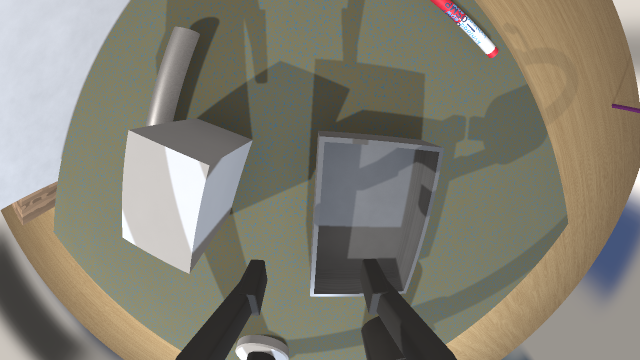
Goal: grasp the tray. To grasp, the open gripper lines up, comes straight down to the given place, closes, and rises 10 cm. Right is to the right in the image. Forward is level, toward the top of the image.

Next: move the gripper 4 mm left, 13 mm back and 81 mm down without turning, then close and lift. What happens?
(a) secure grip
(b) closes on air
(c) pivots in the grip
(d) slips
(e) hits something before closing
a

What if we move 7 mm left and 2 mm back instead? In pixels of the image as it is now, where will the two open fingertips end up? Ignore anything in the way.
(256, 272) and (350, 273)

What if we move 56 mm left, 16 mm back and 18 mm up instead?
(191, 295) and (279, 305)
